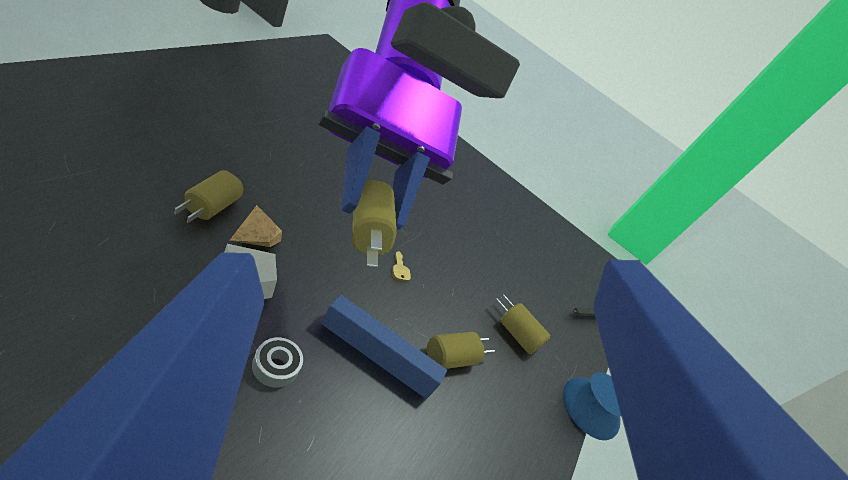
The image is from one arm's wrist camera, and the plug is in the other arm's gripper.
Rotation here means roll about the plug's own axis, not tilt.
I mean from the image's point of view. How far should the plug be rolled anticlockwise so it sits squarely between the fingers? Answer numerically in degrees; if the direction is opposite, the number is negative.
-18

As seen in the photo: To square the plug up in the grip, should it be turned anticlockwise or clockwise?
Clockwise

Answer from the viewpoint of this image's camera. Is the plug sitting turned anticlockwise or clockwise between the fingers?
Anticlockwise

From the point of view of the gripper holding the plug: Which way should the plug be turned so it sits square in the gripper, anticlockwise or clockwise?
Anticlockwise
